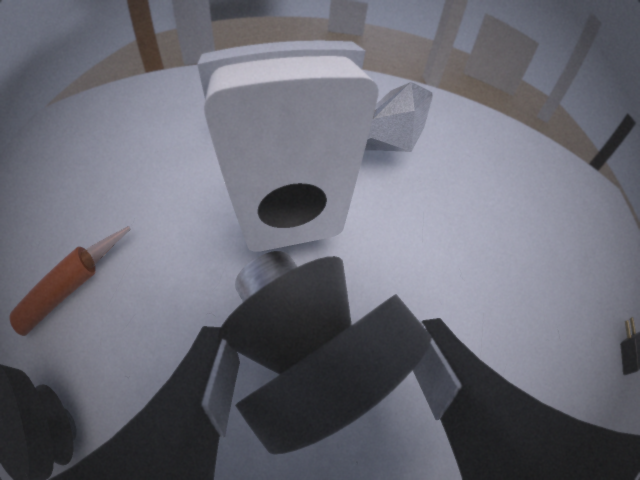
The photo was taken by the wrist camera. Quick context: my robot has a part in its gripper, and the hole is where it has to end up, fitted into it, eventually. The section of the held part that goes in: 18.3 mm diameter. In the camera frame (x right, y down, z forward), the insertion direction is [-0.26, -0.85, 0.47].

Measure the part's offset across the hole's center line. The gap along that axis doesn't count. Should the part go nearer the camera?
Yes
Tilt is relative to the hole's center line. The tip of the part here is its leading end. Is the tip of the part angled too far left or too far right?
Too far left
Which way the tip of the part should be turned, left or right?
It should be turned to the right.
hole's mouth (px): (292, 207)
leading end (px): (262, 271)
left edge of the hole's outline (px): (257, 214)
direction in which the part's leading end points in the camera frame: [-0.58, -0.71, 0.39]
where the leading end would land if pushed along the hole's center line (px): (255, 229)
